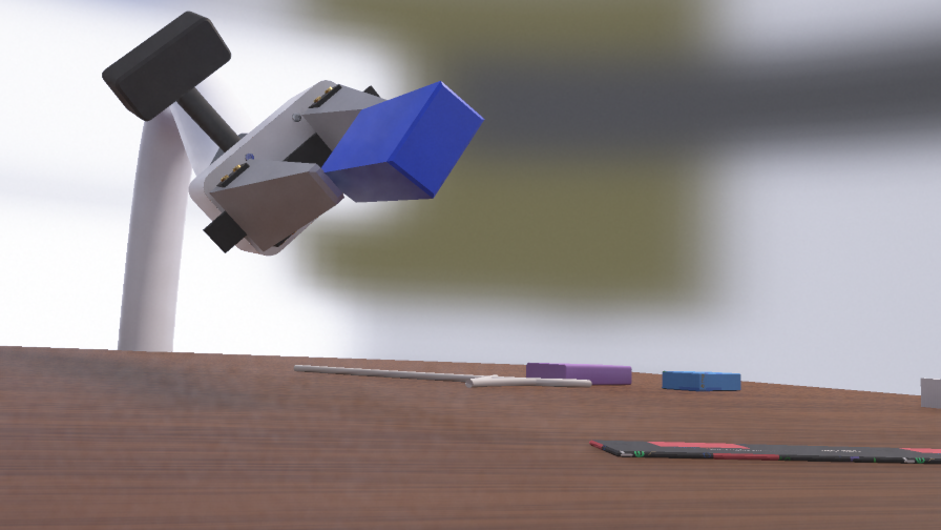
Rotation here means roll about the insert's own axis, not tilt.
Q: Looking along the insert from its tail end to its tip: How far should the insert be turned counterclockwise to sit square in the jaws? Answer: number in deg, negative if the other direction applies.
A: 13
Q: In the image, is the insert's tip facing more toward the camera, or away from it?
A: toward
